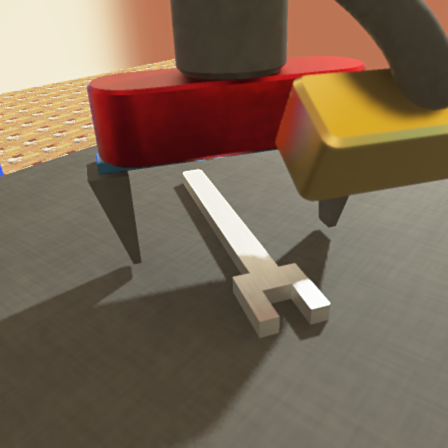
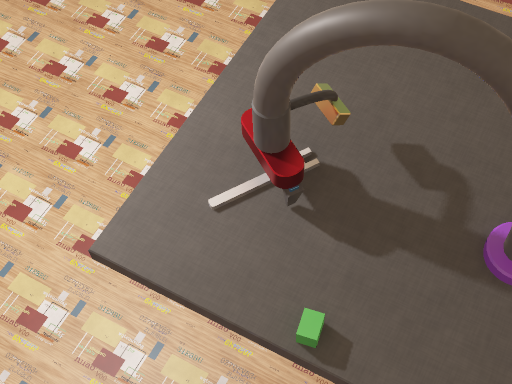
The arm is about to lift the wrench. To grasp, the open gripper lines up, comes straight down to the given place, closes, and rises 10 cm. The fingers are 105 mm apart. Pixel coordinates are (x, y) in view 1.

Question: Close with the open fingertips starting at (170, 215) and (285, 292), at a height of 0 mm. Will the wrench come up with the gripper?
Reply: No.
